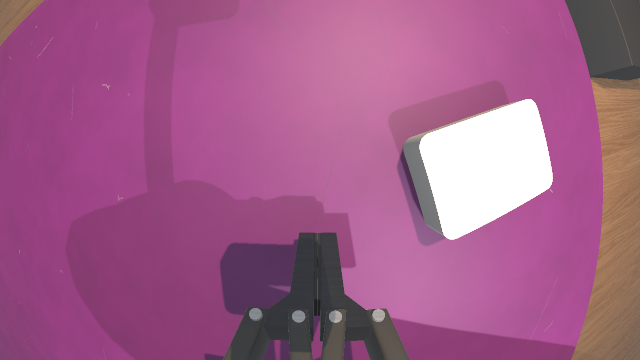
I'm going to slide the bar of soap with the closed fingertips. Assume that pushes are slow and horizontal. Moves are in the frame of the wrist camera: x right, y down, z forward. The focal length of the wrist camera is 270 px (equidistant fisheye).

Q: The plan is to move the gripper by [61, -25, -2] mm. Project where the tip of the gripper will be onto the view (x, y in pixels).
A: [443, 189]

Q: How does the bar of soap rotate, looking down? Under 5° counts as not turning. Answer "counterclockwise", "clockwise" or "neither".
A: neither
